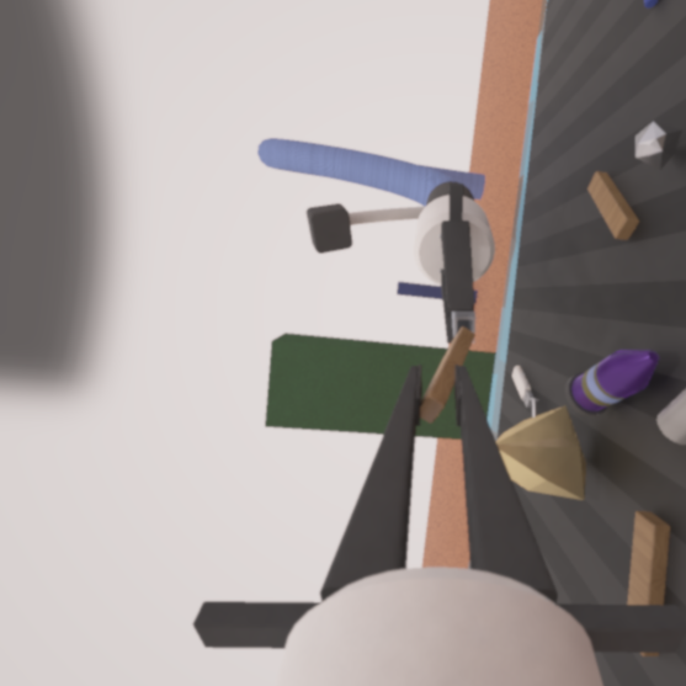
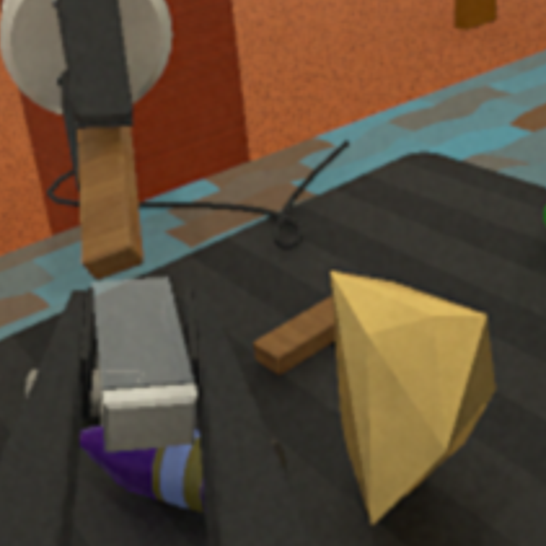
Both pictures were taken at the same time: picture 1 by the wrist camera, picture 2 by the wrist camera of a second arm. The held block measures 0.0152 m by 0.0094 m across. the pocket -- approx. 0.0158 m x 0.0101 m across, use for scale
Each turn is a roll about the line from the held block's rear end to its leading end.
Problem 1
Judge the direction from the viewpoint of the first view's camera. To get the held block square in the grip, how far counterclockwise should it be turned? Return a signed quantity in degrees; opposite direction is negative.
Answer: +27

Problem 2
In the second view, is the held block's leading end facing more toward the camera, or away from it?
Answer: toward

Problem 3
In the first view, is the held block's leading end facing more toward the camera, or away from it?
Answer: away
